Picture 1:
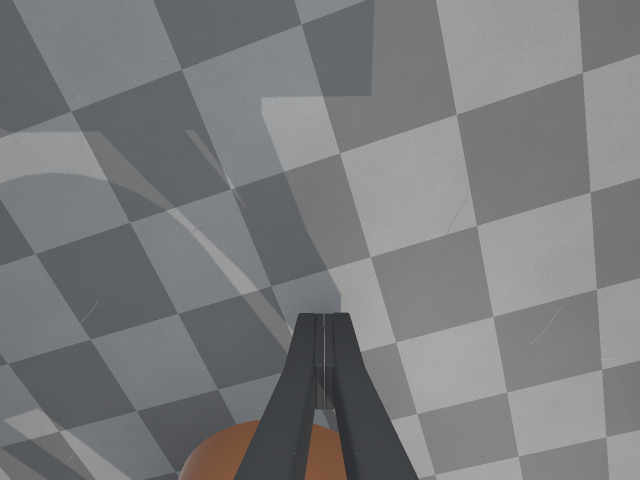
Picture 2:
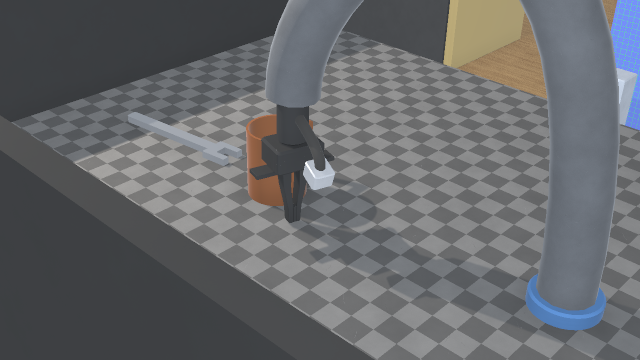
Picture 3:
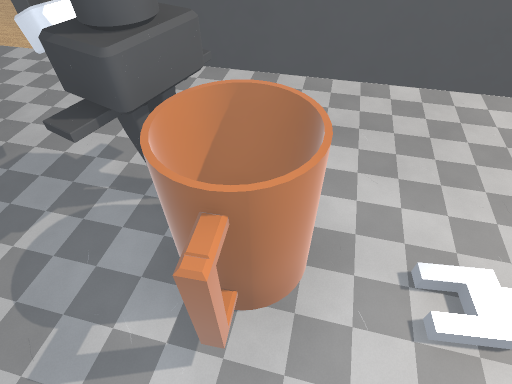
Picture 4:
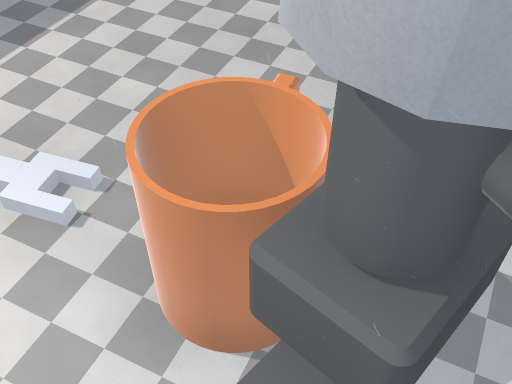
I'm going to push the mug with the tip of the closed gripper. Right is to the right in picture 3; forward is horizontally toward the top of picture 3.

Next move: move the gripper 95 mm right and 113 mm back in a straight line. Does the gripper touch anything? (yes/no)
yes
